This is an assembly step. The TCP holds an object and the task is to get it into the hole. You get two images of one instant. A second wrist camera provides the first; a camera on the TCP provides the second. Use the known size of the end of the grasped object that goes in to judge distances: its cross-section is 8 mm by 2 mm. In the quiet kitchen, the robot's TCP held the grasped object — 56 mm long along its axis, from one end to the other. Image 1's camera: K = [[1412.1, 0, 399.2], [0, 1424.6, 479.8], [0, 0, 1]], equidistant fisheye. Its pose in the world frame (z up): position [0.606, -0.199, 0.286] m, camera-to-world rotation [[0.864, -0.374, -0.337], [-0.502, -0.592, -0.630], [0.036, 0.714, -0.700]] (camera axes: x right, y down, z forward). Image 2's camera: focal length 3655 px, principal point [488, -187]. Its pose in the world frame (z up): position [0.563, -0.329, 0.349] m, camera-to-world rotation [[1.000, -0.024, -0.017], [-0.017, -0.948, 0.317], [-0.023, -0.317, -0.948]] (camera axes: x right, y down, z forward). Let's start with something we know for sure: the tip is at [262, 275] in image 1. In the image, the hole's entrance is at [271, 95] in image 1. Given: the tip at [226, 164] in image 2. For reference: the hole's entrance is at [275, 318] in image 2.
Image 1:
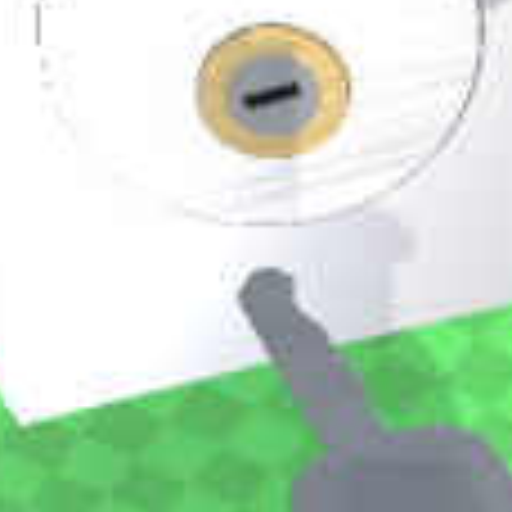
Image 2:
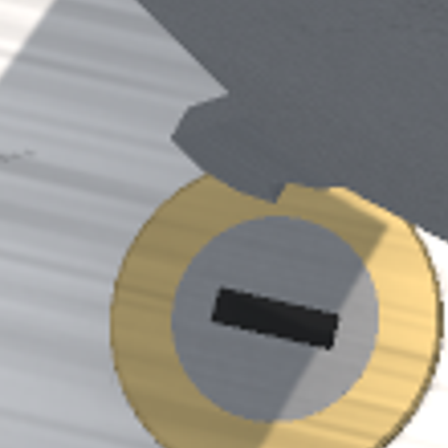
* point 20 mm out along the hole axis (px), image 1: [266, 170]
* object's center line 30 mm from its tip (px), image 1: [356, 428]
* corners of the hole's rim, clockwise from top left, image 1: [241, 96], [296, 81], [302, 95], [247, 110]
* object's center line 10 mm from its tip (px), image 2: [273, 152]
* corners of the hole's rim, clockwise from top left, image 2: [219, 286], [340, 315], [331, 350], [210, 321]
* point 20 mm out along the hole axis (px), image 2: [250, 258]
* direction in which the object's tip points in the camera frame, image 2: [-0.31, 0.15, 0.94]
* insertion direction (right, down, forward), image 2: [0.02, 0.32, 0.95]
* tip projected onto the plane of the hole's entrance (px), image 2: [286, 312]
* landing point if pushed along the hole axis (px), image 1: [274, 91]
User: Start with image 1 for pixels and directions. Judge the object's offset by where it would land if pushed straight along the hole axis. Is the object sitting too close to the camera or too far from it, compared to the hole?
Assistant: Too close
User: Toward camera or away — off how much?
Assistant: 0.8 mm toward the camera.
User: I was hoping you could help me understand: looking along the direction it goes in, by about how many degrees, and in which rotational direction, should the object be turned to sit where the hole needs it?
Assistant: 15° counterclockwise
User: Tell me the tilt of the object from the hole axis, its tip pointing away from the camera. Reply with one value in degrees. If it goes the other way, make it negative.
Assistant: 4
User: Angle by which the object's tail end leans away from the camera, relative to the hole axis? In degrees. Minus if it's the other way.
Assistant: -4
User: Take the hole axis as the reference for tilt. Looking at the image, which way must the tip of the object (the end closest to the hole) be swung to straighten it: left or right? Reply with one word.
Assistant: right
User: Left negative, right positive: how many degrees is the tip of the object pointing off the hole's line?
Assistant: -21°
